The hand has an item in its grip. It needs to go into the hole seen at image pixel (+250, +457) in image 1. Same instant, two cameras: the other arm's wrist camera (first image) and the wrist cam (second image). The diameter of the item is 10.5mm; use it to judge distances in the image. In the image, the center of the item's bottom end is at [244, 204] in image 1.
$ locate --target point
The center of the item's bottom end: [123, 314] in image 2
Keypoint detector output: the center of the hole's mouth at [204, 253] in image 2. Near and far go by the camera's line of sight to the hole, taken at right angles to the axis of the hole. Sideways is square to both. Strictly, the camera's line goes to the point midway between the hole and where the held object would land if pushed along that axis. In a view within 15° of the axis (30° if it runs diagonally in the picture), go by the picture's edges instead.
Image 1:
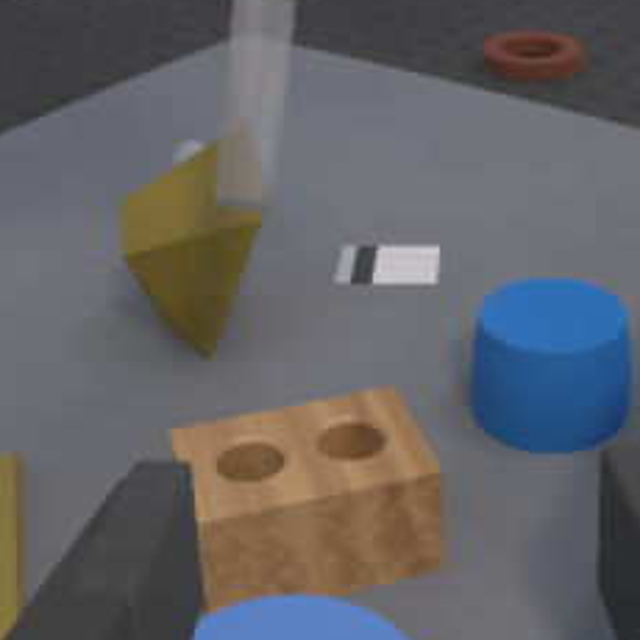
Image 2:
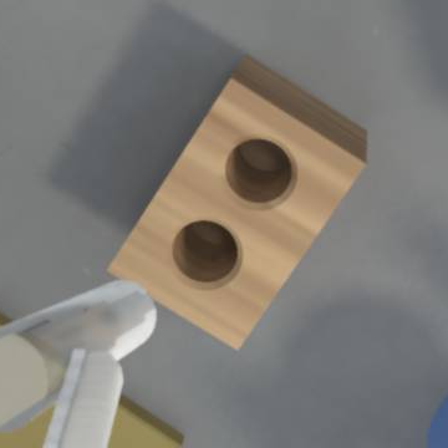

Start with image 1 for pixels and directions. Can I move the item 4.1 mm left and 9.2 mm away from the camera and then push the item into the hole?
Not yet. That move goes the wrong way. Swing the item's rear end 11 degrees left and 12 degrees toward the camera, pivoting on its tip. Move the item 4.1 mm left and 9.2 mm toward the camera. Then push it straight in.
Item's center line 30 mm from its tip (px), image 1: [261, 35]
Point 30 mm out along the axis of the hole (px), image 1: [233, 321]
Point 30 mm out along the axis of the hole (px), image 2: [175, 319]
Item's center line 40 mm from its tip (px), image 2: [30, 364]
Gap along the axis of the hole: 48.1 mm
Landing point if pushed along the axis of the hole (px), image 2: [180, 208]
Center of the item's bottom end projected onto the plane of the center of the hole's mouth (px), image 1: [268, 427]
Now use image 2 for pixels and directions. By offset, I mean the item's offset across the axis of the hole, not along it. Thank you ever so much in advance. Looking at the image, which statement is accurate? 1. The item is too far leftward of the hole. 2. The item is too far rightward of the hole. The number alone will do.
1
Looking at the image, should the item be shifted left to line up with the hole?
No
